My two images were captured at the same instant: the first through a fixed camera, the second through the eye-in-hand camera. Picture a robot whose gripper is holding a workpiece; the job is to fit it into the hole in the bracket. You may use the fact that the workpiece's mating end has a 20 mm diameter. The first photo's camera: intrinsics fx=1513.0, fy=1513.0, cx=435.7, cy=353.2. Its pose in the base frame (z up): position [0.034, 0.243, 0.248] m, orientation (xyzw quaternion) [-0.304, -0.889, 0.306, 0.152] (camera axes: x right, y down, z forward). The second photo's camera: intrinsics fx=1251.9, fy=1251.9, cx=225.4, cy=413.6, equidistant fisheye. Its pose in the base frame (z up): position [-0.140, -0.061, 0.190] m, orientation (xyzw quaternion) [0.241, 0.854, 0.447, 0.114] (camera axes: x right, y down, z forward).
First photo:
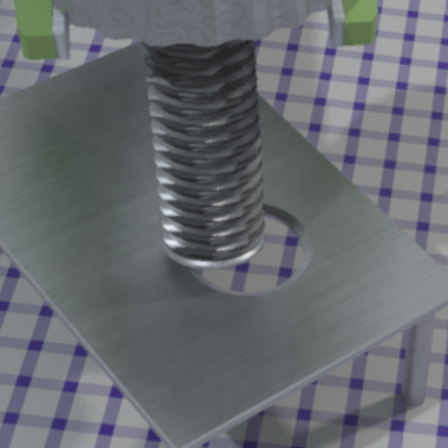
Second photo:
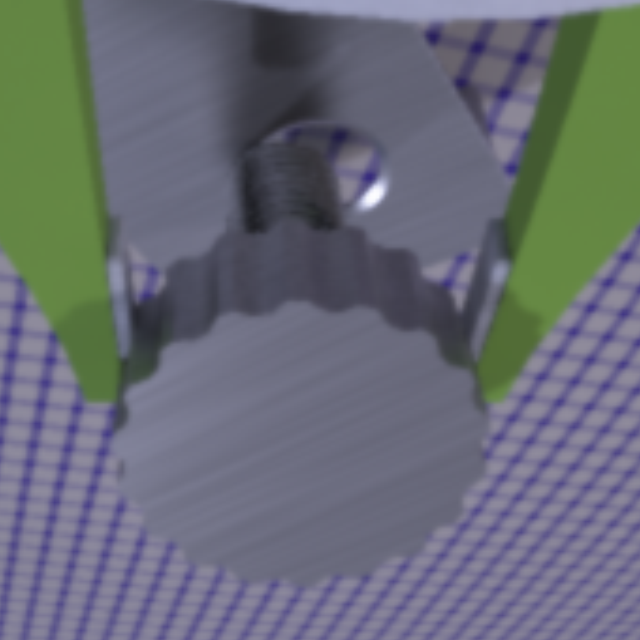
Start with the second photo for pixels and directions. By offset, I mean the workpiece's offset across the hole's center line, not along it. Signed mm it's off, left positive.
6.4 mm

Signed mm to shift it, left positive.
-6.4 mm

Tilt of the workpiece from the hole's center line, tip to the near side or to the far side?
far side

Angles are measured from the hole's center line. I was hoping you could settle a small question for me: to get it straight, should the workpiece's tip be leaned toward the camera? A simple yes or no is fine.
Yes
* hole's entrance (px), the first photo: [247, 247]
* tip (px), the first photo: [214, 243]
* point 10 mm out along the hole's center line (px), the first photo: [246, 210]
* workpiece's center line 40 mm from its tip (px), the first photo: [199, 47]
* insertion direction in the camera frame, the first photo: [-0.08, 0.64, 0.77]
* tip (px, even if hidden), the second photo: [282, 188]
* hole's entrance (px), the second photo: [319, 174]
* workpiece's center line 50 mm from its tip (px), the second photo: [295, 367]
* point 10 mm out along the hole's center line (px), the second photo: [323, 215]
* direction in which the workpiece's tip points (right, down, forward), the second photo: [0.00, -0.64, 0.77]
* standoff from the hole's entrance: 2.5 mm
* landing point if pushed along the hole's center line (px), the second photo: [281, 178]
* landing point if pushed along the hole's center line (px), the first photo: [214, 253]

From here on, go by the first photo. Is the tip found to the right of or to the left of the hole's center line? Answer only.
left

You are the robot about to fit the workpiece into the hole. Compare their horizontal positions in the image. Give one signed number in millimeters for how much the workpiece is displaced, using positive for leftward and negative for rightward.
+6.3 mm
